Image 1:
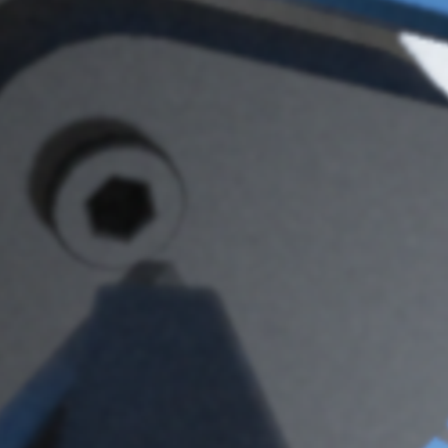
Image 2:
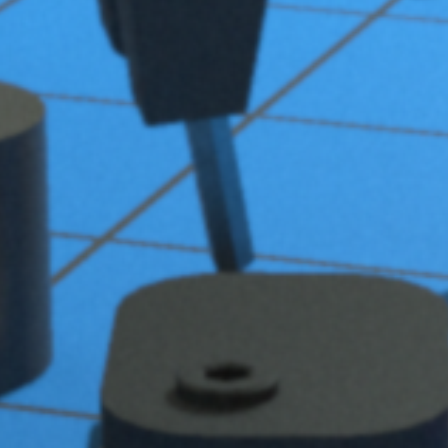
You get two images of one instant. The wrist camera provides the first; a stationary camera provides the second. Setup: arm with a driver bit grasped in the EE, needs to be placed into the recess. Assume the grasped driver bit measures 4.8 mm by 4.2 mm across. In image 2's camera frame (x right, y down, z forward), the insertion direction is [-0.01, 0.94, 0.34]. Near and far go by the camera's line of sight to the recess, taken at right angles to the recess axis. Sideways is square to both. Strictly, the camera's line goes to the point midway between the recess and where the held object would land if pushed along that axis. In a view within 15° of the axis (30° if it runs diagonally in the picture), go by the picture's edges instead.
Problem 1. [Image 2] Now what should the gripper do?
Swing the driver bit's tail end 7° right and 27° away from the camera, pivoting on its tip. Twist it 17° clockwise, as seen from its tail end. Move the driver bit 0.7 mm left. Then guide it straight in.
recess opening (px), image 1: (119, 208)
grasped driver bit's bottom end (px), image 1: (155, 288)
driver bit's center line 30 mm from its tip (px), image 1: (55, 413)
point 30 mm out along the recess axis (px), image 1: (231, 407)
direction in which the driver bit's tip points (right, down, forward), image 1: [0.10, -0.24, 0.96]
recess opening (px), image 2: (226, 372)
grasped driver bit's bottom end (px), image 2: (233, 259)
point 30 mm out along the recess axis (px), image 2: (223, 88)
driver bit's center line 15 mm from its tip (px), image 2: (213, 155)
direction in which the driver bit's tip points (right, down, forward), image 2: [0.09, 0.67, 0.74]
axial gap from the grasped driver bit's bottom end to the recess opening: 12.1 mm
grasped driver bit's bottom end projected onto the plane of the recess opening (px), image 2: (234, 372)
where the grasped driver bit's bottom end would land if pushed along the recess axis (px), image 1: (116, 217)
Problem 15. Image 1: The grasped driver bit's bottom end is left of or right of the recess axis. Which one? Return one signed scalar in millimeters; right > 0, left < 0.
-0.6
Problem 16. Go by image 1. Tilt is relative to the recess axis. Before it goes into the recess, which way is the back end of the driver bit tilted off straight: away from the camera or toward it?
The back end is tilted 24° toward the camera.
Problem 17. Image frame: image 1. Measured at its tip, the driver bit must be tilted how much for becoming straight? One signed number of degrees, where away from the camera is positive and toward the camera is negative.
-24°
